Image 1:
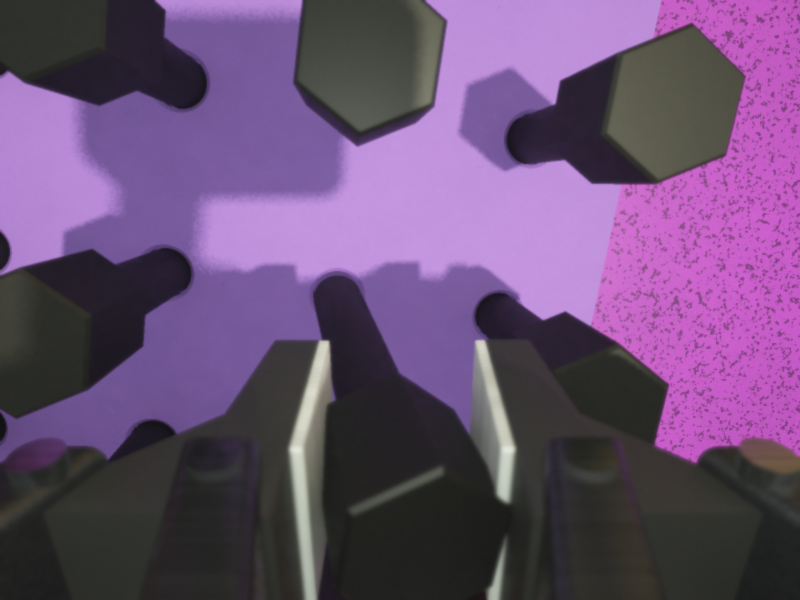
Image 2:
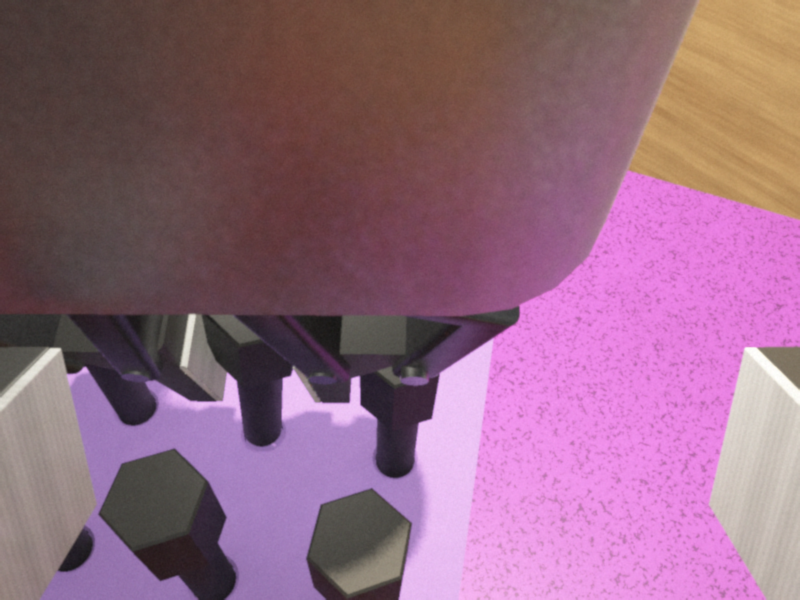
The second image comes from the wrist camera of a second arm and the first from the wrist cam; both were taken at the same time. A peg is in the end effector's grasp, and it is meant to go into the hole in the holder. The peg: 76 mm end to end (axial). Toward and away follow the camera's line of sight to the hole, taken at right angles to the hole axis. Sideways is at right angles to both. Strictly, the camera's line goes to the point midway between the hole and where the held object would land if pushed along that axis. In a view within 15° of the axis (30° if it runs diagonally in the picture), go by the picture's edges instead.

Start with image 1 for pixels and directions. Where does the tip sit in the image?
(337, 298)
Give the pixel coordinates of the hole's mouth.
(337, 295)
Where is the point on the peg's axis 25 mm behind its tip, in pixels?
(353, 343)
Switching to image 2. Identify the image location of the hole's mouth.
(263, 432)
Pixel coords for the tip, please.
(262, 428)
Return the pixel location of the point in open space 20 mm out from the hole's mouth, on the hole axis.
(253, 397)
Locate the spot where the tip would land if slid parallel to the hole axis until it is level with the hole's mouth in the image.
(263, 432)
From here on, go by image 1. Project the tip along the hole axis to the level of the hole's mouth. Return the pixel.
(337, 295)
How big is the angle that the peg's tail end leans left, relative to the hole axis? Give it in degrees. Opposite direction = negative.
-8
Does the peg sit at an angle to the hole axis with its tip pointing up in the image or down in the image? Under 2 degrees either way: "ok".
up
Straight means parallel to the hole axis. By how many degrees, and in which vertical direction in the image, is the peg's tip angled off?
8° up
